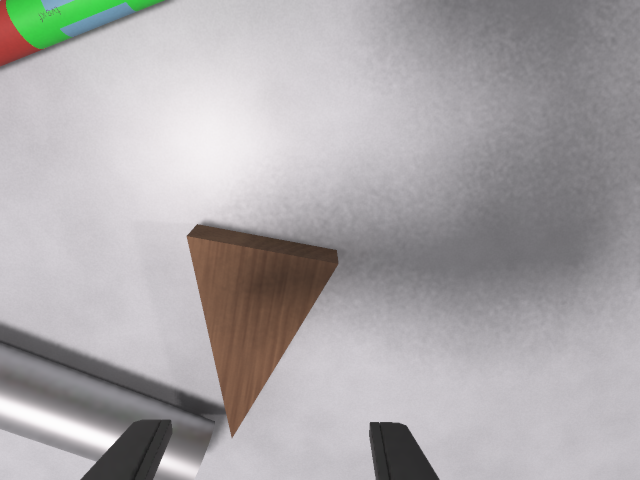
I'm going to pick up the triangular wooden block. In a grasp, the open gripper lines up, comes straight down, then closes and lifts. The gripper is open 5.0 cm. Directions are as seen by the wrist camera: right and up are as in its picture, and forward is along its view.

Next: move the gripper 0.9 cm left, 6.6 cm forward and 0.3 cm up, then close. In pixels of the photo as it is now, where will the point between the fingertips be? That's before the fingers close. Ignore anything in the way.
(267, 348)

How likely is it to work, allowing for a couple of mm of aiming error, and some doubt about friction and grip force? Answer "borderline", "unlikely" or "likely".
borderline
